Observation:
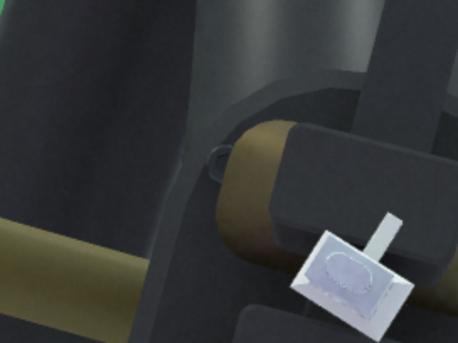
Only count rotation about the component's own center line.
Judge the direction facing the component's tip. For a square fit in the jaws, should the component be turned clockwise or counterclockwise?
Counterclockwise
